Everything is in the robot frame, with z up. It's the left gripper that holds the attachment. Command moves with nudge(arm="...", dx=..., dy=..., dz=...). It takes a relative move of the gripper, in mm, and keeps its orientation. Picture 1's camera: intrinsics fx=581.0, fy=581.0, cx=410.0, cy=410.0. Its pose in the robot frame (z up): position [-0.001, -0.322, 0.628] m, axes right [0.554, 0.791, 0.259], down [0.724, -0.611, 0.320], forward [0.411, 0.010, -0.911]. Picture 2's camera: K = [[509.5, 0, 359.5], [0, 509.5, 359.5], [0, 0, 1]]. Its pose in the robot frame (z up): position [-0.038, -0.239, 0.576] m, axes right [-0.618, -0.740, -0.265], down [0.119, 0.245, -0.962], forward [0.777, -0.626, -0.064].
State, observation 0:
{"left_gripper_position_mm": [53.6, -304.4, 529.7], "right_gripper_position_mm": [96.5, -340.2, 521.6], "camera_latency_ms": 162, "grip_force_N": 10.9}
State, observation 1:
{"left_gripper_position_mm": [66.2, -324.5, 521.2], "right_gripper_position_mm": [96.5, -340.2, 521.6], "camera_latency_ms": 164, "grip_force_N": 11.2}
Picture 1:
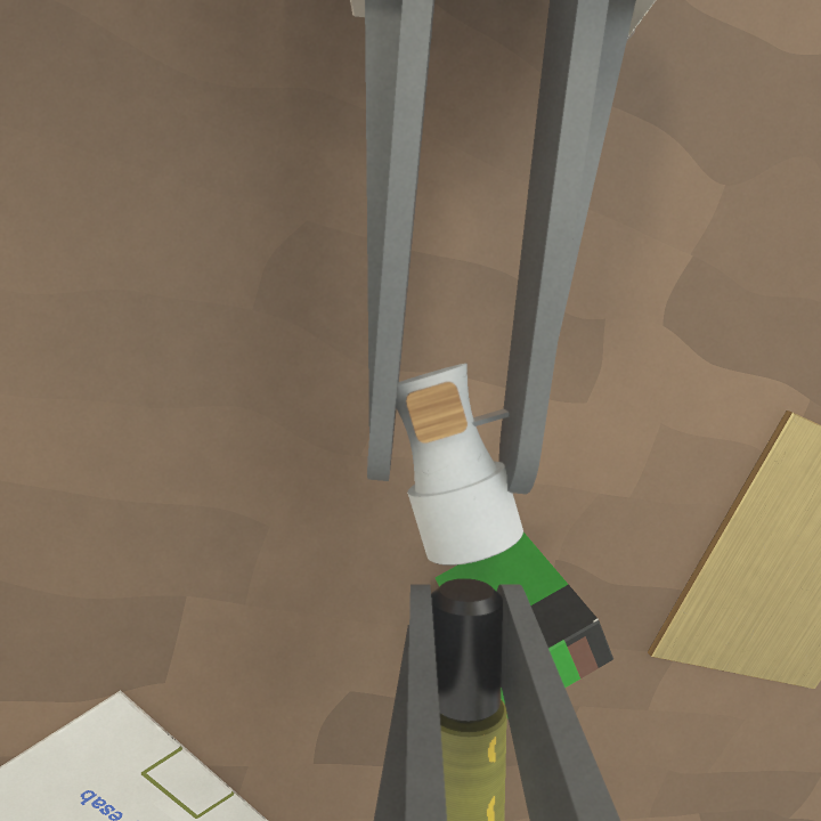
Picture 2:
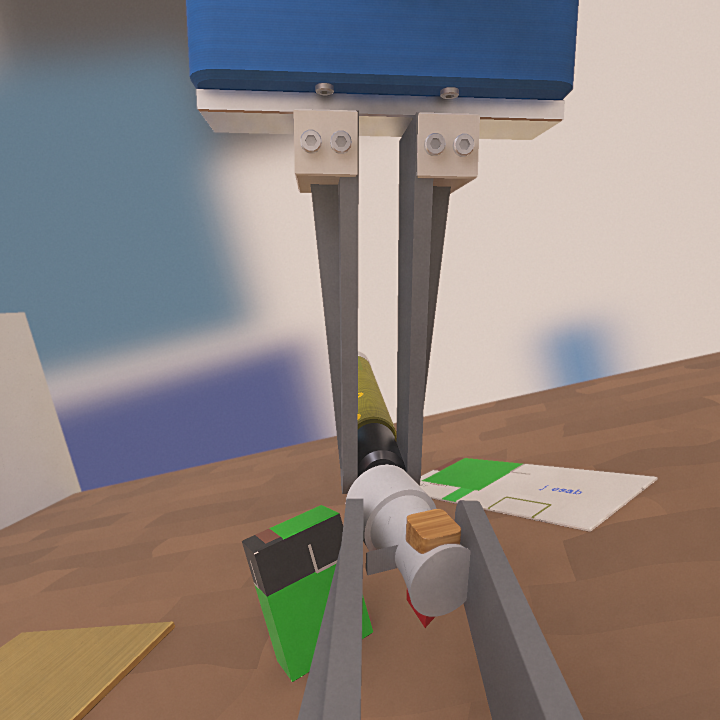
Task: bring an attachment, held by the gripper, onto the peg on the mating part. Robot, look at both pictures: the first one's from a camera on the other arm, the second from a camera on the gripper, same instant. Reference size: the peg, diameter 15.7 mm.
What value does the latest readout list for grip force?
11.2 N

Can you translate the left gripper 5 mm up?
nudge(arm="left", dx=0.0, dy=0.0, dz=5.0)

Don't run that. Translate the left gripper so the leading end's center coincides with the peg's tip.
nudge(arm="left", dx=5.9, dy=-7.6, dz=3.3)
